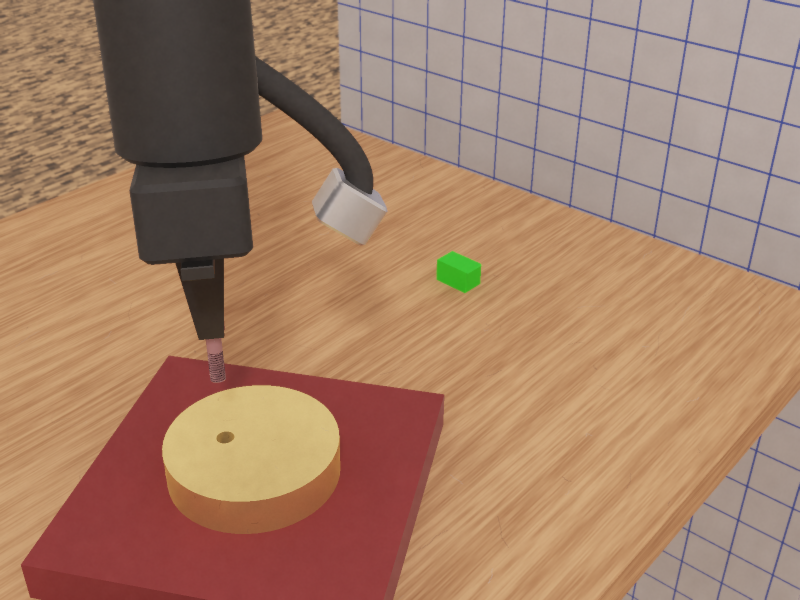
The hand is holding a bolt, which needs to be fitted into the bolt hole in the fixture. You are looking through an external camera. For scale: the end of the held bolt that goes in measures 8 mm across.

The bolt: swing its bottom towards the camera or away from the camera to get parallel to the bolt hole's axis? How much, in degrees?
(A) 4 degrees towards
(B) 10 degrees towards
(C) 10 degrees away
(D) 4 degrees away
C

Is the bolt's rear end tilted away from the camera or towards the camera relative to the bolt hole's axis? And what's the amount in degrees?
Away, 10 degrees
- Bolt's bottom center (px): x=218, y=379
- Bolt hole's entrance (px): x=225, y=437
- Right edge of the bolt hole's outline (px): x=234, y=436
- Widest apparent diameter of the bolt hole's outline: 18 px
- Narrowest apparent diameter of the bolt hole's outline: 12 px
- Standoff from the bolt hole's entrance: 0.038 m
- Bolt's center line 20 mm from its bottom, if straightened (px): x=214, y=347
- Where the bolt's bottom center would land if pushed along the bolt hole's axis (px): x=225, y=437
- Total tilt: 10 degrees
